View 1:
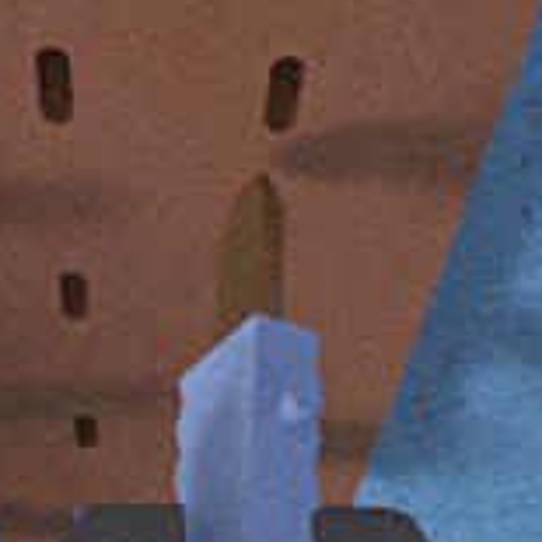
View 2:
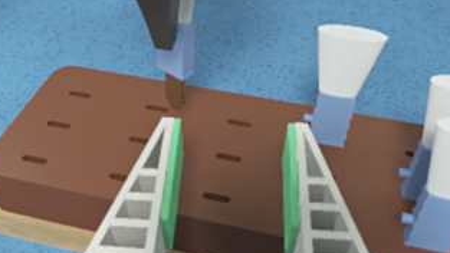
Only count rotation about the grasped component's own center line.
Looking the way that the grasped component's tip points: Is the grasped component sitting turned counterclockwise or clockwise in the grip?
clockwise

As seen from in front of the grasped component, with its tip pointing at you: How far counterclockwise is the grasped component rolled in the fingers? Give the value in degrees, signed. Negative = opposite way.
31
